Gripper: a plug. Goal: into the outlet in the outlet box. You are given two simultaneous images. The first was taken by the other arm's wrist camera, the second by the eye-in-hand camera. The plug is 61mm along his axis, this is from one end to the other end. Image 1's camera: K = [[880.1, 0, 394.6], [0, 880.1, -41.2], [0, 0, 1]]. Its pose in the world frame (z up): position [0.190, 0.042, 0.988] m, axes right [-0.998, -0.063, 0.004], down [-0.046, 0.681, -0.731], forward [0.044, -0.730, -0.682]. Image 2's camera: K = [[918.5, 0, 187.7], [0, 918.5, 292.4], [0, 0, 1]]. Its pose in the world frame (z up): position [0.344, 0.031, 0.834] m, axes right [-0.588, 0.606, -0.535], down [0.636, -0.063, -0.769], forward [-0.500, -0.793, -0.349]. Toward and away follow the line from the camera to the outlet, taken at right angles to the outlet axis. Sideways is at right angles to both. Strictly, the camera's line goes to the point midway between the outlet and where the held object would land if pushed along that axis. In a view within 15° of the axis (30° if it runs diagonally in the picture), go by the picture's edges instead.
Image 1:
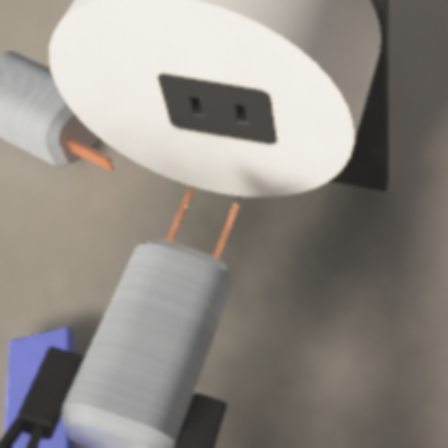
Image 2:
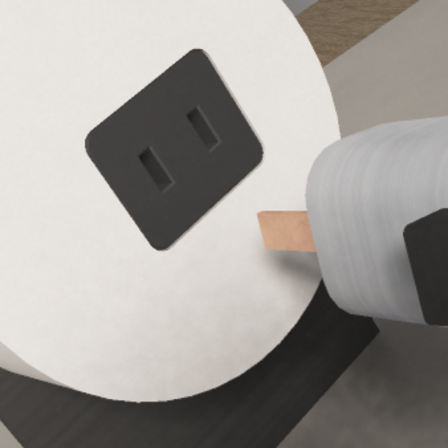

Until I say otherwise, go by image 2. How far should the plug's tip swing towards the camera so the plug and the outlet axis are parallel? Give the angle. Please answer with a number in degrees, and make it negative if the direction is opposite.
0
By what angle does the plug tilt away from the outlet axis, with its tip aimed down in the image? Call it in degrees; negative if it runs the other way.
-3
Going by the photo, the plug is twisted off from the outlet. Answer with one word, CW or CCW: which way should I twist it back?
CCW
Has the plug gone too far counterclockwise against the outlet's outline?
No
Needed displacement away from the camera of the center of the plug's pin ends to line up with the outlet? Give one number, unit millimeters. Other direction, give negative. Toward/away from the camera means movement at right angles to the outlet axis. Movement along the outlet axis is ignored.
-10.3
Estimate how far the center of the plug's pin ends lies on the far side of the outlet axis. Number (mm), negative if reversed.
10.3
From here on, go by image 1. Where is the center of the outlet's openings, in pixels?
(218, 110)
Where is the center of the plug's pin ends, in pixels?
(212, 200)
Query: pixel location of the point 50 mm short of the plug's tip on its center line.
(133, 392)
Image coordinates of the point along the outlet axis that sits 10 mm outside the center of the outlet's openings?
(205, 140)
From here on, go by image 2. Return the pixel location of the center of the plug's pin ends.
(291, 217)
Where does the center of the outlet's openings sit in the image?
(180, 148)
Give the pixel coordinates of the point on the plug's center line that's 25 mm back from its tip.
(395, 218)
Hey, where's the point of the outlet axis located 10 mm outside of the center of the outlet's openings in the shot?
(210, 142)
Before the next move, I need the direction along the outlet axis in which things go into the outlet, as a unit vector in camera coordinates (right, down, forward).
[-0.52, -0.03, 0.85]
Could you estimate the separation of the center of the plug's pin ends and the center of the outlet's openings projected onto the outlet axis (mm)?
16.3 mm
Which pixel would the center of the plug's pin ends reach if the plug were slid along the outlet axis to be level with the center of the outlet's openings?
(237, 221)
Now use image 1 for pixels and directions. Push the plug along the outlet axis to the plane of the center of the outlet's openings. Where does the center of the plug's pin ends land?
(232, 150)
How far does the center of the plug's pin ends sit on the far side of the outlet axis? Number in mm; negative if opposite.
16.0
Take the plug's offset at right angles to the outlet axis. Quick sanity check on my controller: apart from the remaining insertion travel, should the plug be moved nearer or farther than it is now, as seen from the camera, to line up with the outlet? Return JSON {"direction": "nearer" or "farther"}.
{"direction": "nearer"}
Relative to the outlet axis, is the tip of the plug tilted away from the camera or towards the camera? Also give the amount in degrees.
towards, 3 deg
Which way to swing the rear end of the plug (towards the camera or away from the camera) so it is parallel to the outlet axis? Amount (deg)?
towards, 3 deg
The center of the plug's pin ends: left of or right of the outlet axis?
right
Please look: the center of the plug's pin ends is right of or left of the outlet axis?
right
